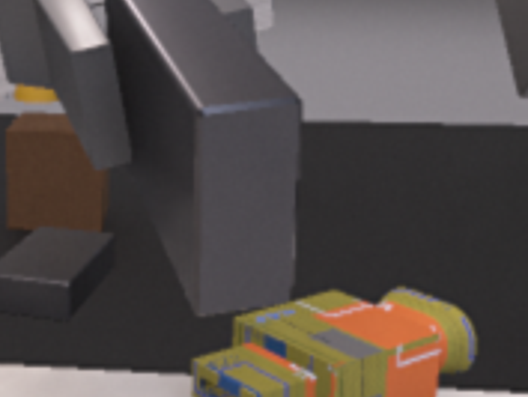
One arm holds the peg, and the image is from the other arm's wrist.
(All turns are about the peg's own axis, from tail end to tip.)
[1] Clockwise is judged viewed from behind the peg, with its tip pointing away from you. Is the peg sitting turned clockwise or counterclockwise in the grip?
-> counterclockwise
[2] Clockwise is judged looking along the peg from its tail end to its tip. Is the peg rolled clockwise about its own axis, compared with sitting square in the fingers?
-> no
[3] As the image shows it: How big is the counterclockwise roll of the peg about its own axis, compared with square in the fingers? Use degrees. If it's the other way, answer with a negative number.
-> -8
